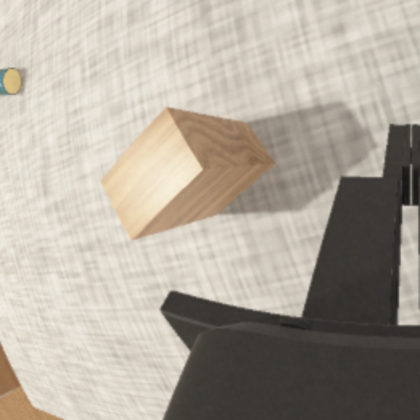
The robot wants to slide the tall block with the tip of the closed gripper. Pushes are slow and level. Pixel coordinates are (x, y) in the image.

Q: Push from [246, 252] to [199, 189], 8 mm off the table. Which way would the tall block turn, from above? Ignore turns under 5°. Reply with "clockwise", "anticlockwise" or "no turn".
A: clockwise

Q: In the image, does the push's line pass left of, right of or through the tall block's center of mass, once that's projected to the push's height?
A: Left of it

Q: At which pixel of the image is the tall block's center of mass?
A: [194, 172]

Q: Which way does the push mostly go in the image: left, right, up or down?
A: up
